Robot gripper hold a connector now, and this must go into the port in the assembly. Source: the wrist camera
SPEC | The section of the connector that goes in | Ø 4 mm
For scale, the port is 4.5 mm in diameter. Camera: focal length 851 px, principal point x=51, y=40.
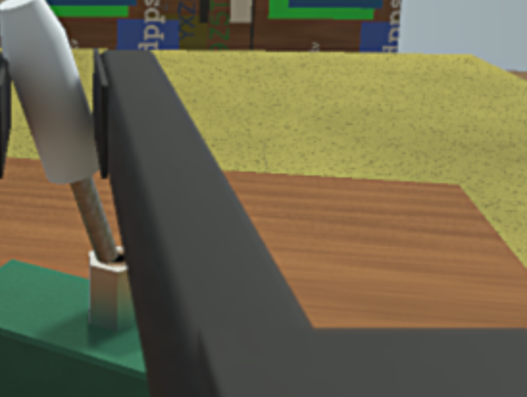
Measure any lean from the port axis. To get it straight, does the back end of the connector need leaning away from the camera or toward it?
Away from the camera

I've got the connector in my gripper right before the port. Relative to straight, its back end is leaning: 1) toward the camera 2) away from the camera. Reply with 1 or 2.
1

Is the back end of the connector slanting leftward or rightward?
It slants leftward.

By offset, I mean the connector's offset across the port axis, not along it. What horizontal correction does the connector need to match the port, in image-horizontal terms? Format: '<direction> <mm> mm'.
right 1.3 mm

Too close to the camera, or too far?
Too close.

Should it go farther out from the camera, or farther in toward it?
Farther out from the camera, 8.8 mm.

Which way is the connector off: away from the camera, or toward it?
toward
